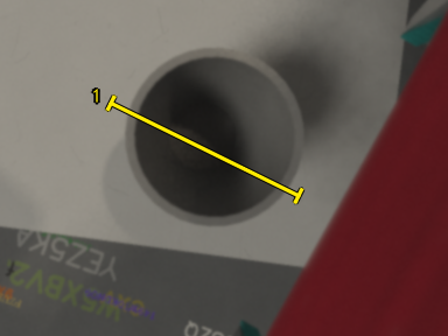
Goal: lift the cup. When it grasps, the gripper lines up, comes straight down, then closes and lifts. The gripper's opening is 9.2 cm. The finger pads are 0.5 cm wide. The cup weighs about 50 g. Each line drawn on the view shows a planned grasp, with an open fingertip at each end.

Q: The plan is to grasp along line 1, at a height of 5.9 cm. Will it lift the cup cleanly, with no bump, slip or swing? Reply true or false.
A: true
